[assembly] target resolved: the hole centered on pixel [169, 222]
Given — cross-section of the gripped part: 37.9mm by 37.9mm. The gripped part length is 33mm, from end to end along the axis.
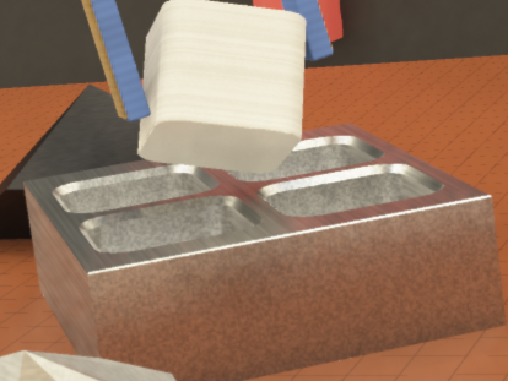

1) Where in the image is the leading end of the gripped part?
(218, 147)
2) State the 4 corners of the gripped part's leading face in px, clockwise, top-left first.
(159, 117), (307, 134), (271, 175), (133, 159)
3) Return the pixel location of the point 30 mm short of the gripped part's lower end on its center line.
(224, 39)
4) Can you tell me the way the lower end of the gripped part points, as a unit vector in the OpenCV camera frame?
[-0.04, 0.94, -0.33]
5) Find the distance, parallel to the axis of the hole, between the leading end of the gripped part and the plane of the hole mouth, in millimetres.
15.5 mm
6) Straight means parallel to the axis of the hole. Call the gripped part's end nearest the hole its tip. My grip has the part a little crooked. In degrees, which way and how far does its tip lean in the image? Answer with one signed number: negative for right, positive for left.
10.9°
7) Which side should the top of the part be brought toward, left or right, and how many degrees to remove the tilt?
Left, 10.9°
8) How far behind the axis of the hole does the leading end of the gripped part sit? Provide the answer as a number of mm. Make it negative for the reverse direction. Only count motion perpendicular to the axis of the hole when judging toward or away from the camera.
10.4
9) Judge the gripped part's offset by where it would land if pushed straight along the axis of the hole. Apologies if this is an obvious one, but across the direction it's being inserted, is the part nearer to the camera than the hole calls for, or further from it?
further
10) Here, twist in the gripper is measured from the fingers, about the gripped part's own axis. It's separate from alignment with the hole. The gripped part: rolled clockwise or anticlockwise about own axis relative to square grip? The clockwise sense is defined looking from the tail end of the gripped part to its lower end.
anticlockwise
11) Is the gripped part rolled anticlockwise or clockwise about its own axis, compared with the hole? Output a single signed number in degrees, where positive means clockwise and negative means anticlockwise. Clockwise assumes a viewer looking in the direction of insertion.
0.0
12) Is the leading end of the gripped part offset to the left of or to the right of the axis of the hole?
right
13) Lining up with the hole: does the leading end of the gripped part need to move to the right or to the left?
left
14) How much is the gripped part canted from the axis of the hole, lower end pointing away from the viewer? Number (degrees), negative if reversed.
-29.1
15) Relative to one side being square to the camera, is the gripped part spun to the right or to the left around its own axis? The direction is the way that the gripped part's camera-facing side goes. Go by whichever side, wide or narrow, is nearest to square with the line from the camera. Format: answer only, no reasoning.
right
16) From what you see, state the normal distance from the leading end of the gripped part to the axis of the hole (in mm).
18.3 mm
